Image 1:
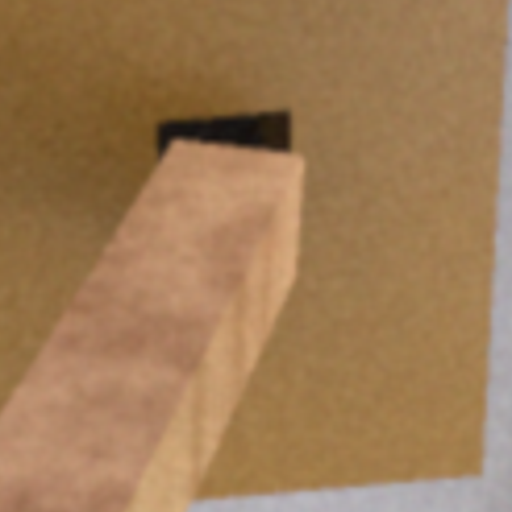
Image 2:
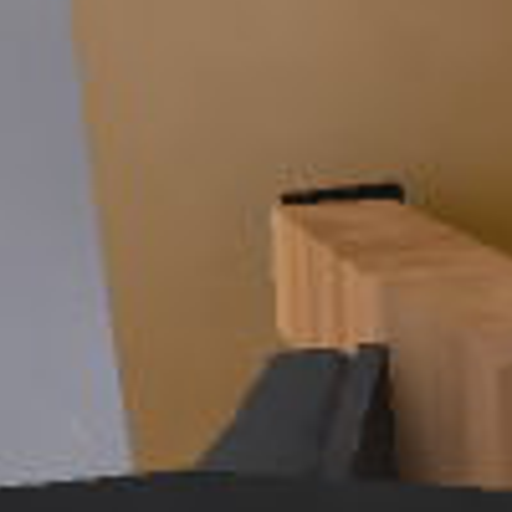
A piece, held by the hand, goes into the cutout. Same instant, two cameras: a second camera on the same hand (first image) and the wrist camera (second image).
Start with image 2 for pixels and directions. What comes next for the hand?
Tilt the piece's tail end 19° to the left, pivoting on its tip. Turn it 5° anticlockwise, as seen from its tail end. Then push it straight in.
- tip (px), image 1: (236, 207)
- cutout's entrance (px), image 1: (225, 179)
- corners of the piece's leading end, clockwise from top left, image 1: (175, 138), (304, 154), (295, 274), (171, 258)
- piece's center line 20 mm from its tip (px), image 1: (161, 346)
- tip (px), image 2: (334, 263)
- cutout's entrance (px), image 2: (348, 248)
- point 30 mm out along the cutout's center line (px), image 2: (267, 328)
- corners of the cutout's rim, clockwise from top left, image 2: (279, 193), (402, 180), (416, 304), (295, 316)
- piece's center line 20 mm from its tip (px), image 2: (386, 302)
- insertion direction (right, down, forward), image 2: [-0.02, -0.26, 0.97]
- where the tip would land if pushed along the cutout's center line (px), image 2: (345, 251)
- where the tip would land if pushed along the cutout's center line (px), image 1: (228, 177)
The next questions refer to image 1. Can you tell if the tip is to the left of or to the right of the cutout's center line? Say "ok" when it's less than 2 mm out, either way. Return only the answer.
ok
